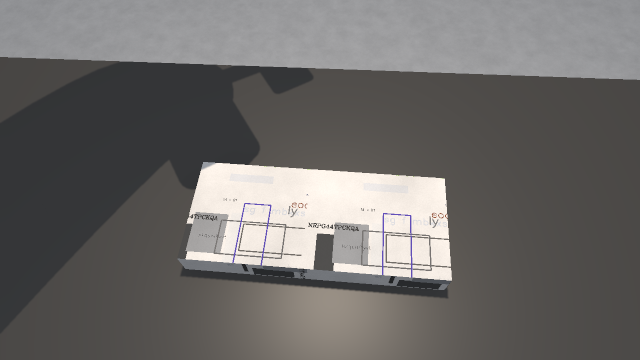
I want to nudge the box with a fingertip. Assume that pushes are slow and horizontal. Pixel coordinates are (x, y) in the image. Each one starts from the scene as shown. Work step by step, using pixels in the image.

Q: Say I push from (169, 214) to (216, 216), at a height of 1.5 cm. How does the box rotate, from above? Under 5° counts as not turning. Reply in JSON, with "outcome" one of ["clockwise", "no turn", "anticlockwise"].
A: Center of mass: (317, 222)
The line of the push goes through the center of mass.
That leaves almost no lever to turn it.
Answer: {"outcome": "no turn"}

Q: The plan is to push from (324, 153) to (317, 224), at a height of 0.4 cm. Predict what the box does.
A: Center of mass: (317, 222)
The line of the push goes through the center of mass.
That leaves almost no lever to turn it.
Answer: It slides along with almost no turn.

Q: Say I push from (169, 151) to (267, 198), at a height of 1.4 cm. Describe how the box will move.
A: Center of mass: (317, 222)
Looking along the push, its line passes 0.1 cm right of the center of mass.
That leaves almost no lever to turn it.
Answer: It slides along with almost no turn.
